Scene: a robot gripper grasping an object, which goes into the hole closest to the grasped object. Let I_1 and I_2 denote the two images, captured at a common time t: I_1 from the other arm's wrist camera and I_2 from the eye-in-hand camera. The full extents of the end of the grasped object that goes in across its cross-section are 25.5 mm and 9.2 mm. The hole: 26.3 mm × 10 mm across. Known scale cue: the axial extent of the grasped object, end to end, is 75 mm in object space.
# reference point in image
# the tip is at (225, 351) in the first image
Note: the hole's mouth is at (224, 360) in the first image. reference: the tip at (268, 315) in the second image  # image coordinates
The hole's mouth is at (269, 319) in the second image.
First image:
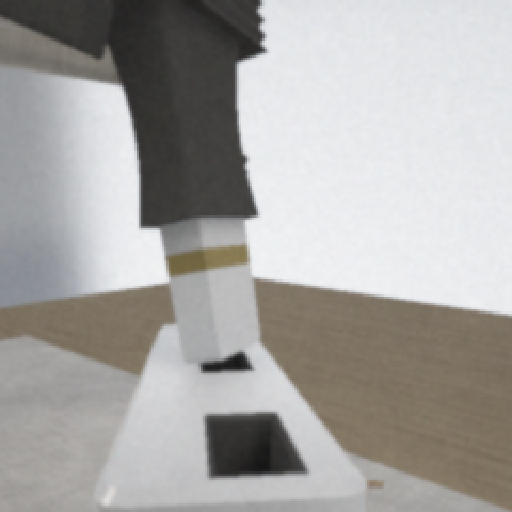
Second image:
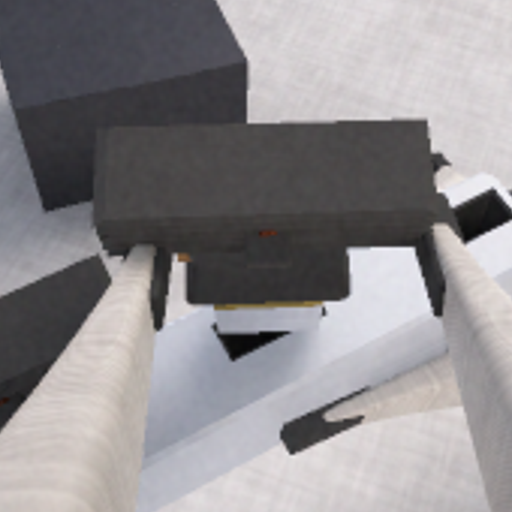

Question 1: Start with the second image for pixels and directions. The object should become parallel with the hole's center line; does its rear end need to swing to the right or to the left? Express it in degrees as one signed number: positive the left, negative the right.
1
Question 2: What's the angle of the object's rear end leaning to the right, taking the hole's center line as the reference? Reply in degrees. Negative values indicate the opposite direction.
1
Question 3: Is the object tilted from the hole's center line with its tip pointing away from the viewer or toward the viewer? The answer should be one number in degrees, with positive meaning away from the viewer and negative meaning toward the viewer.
8
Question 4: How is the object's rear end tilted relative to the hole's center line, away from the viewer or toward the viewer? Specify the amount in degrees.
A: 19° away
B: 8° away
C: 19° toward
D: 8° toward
D
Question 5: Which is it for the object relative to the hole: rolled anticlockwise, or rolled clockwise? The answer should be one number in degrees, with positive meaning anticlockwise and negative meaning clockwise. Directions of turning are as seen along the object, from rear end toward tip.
-26
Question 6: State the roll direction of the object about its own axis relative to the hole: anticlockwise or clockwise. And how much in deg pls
Clockwise, 26°
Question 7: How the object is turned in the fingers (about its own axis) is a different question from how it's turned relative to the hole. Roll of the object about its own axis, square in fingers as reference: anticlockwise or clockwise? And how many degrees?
0°
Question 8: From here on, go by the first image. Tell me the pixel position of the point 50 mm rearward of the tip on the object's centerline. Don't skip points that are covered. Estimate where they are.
(186, 103)
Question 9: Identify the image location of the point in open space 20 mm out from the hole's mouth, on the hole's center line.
(222, 270)
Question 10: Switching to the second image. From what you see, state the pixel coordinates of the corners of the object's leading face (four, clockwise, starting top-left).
(221, 301), (314, 298), (316, 329), (221, 333)
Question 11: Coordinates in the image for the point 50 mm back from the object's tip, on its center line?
(266, 231)
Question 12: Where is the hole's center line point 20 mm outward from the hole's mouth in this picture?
(267, 281)
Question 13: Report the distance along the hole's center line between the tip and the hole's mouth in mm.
2.1 mm
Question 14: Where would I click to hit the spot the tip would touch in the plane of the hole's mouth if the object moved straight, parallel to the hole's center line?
(268, 319)
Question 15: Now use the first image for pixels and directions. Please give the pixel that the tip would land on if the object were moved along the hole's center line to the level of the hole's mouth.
(225, 360)
